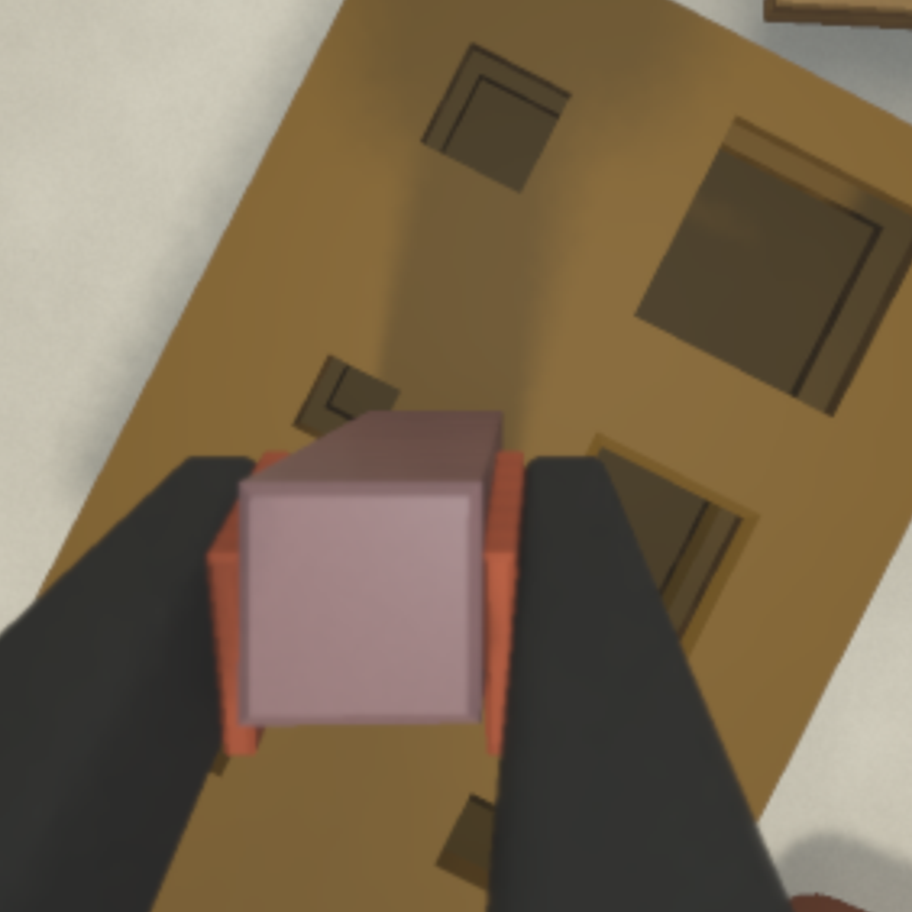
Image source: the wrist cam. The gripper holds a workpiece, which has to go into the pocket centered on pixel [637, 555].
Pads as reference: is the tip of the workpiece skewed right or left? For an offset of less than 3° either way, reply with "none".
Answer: none
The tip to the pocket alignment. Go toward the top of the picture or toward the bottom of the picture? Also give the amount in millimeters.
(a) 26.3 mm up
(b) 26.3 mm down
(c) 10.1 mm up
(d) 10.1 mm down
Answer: d
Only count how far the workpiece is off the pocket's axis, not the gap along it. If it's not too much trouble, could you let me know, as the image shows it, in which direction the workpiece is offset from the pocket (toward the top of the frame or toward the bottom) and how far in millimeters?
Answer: Toward the top of the frame, 10.1 mm
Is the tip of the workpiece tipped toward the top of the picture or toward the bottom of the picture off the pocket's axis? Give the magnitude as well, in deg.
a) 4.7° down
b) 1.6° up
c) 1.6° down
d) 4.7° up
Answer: c
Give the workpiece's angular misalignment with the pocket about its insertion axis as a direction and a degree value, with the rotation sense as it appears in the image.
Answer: anticlockwise 27.1 deg
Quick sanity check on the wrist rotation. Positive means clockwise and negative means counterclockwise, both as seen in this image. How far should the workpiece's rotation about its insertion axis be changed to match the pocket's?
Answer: 27.1°
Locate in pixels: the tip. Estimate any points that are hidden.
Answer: [437, 476]
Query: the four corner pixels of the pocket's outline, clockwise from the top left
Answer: [602, 447], [745, 520], [672, 664], [528, 591]
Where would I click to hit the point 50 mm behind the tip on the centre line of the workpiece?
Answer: [397, 542]
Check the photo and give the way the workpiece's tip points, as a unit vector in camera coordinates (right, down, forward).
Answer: [-0.04, 0.03, 1.00]
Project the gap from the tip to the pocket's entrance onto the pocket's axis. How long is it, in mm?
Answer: Hard to tell from nearly end-on: probably 0 to 14 mm. A side view would help.
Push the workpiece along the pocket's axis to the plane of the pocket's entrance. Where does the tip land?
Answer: [437, 475]
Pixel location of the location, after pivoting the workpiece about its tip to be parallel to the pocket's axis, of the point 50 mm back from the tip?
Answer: [392, 558]
